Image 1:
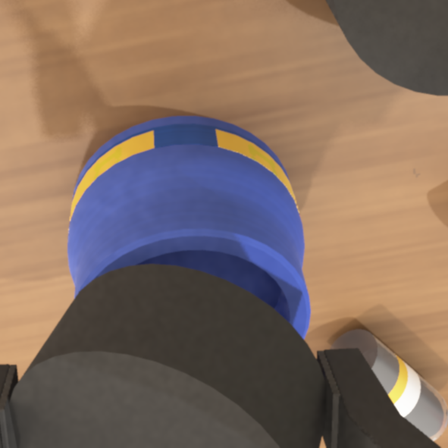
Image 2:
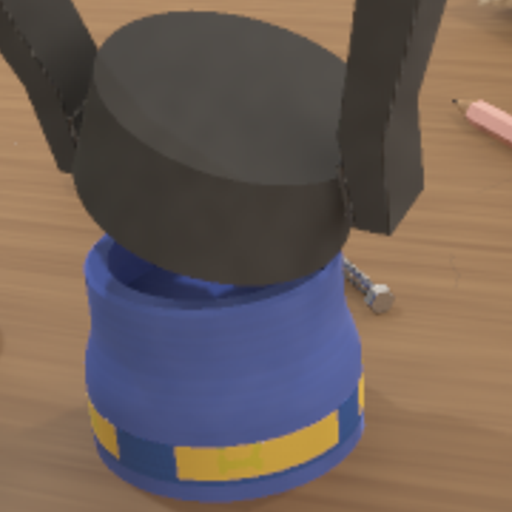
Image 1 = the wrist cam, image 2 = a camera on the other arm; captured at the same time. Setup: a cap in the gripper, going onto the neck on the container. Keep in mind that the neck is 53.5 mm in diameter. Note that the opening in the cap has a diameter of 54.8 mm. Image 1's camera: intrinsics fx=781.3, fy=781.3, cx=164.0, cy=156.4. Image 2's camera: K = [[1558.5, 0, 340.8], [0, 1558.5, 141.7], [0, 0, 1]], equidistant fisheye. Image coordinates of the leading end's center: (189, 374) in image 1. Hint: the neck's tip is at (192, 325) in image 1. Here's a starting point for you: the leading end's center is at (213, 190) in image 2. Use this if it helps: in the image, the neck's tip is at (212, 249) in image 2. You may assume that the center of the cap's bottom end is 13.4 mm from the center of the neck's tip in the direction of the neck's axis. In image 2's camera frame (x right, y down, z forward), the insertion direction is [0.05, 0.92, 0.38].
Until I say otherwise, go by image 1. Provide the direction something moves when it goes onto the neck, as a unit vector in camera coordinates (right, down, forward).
[-0.03, -0.55, 0.84]

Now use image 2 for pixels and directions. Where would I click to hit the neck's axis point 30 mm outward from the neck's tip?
(199, 114)

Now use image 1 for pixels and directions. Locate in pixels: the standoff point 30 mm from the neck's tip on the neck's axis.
(201, 439)

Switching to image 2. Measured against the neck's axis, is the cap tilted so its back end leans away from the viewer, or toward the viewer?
toward

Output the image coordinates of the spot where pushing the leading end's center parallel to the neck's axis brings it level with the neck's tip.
(218, 250)

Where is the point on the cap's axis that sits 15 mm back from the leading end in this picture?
(229, 131)

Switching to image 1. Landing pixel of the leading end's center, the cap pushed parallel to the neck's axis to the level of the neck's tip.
(185, 327)

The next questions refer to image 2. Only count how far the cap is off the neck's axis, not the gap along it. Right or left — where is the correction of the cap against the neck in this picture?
Left

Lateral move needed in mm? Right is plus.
-1.4 mm

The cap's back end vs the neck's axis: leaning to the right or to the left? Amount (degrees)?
right, 16°

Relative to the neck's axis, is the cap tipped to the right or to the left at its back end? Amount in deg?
right, 16°

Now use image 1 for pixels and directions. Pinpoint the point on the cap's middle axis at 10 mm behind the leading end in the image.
(173, 410)

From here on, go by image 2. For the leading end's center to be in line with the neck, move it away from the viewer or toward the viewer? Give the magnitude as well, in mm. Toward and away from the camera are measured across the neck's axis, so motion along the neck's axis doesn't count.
away, 0.4 mm

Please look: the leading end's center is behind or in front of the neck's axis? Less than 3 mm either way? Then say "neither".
neither

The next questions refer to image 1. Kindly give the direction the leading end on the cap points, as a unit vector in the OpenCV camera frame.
[0.34, -0.50, 0.80]
